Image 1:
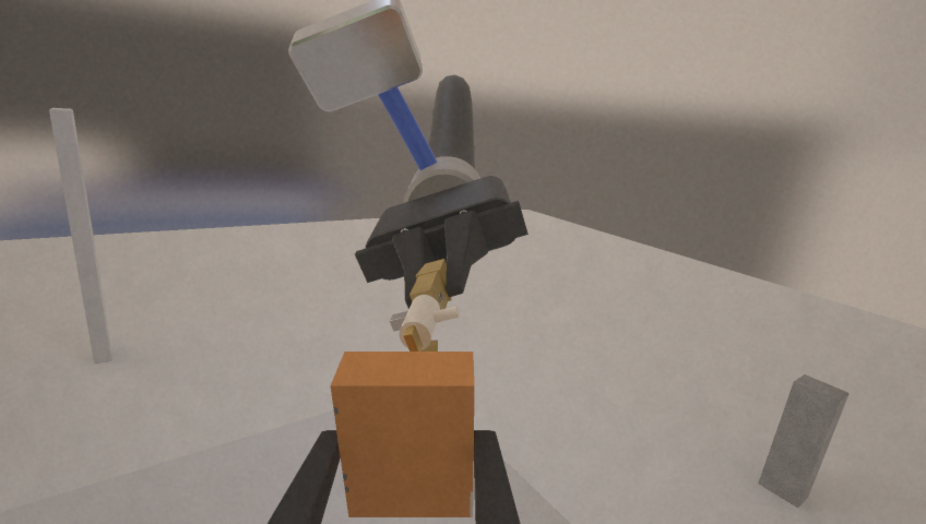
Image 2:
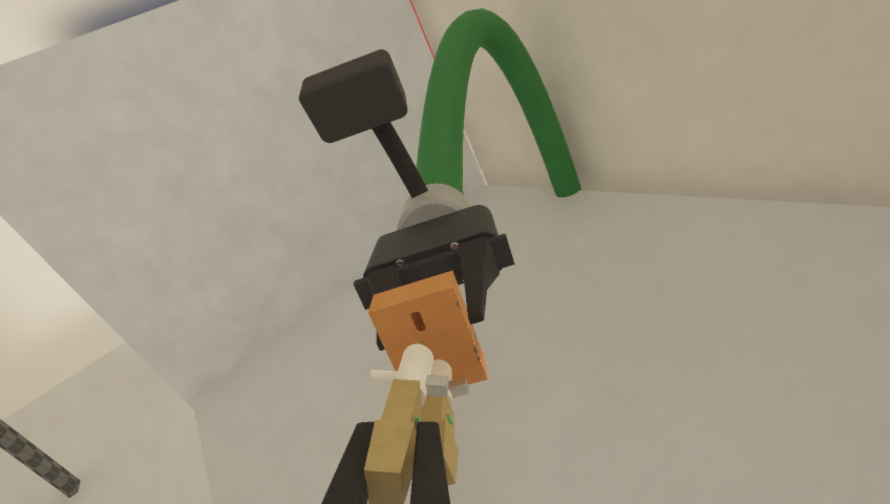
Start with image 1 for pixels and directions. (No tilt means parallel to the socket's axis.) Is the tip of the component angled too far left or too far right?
Too far left

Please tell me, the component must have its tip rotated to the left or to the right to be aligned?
To the right.

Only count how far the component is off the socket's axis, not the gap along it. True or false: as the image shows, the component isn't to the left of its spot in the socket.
False

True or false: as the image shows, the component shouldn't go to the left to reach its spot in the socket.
True
